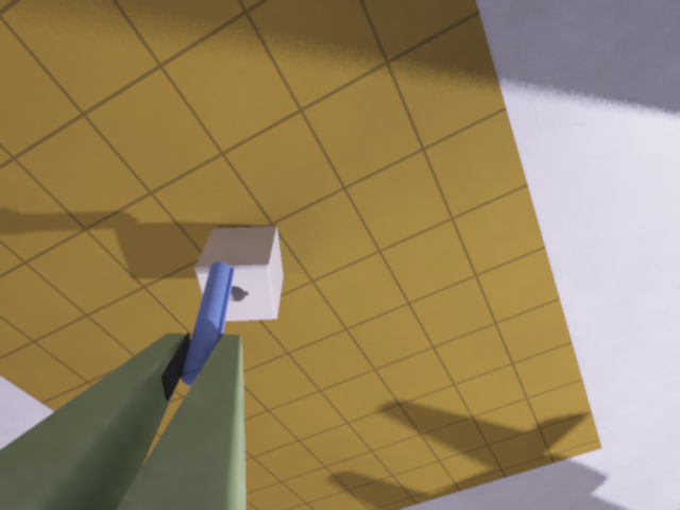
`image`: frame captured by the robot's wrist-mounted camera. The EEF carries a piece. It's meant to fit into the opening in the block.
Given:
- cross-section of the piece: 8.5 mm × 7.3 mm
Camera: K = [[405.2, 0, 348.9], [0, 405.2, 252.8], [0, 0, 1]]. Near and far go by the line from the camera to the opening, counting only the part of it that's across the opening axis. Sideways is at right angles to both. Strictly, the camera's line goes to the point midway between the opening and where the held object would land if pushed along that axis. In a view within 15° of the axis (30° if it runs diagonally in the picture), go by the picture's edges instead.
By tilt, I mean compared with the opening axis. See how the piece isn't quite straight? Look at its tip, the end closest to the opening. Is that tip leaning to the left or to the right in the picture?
Left
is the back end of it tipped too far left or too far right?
right
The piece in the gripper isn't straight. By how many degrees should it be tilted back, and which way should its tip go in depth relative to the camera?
6°, tip away from the camera
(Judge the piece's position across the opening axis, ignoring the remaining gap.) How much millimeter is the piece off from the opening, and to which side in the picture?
7.7 mm to the left
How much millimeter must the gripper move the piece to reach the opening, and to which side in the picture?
7.7 mm to the right
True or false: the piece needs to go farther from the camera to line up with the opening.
True
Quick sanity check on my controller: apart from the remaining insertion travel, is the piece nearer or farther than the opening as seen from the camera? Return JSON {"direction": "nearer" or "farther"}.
{"direction": "nearer"}
